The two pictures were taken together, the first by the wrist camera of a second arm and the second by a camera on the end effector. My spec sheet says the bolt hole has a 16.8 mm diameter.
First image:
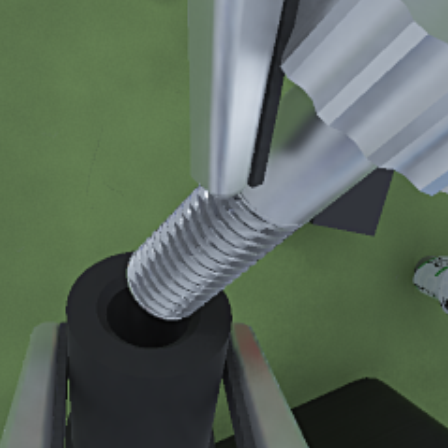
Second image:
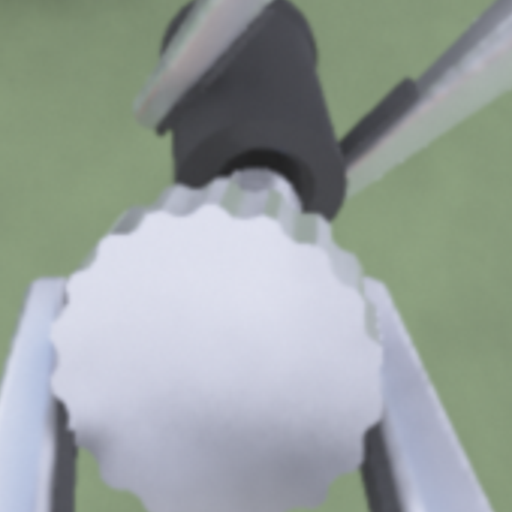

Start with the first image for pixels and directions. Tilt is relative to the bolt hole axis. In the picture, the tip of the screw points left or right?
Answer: left
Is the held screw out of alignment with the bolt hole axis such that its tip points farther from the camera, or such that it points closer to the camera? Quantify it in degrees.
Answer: 12.8° farther
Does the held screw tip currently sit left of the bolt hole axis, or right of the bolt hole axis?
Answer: right
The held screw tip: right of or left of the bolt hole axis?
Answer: right
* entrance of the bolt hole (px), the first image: (148, 307)
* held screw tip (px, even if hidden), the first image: (161, 283)
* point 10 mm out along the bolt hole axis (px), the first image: (151, 272)
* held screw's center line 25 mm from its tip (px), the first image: (233, 217)
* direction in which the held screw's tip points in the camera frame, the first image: [-0.40, 0.56, 0.73]
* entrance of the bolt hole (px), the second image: (260, 190)
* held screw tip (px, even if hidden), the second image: (257, 209)
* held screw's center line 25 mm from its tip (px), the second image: (246, 248)
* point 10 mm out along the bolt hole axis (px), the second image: (266, 225)
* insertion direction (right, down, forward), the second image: [0.01, -0.51, 0.86]
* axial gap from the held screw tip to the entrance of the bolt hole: 0.74 cm
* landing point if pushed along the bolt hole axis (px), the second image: (253, 183)
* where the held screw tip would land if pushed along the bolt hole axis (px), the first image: (159, 309)
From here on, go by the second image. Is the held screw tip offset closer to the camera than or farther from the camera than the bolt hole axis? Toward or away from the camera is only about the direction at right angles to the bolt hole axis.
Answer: closer
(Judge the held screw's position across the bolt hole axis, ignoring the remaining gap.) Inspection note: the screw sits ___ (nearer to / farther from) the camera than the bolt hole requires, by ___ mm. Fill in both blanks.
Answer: Nearer to, 1.8 mm
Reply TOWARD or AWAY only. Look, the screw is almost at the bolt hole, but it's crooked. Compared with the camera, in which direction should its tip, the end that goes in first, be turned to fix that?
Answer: TOWARD
